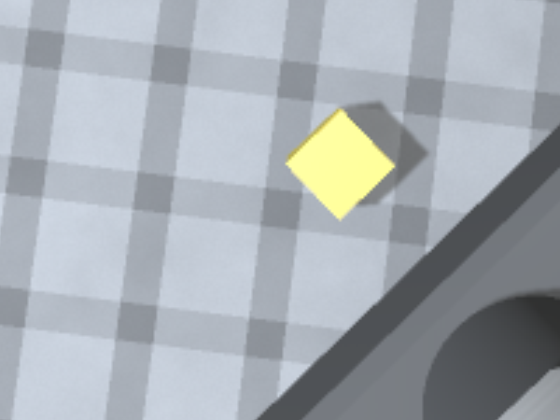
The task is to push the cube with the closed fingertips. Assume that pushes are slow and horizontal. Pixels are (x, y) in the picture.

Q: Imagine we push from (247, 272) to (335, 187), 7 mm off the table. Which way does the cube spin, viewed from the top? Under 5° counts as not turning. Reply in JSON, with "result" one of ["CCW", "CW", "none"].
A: {"result": "CCW"}
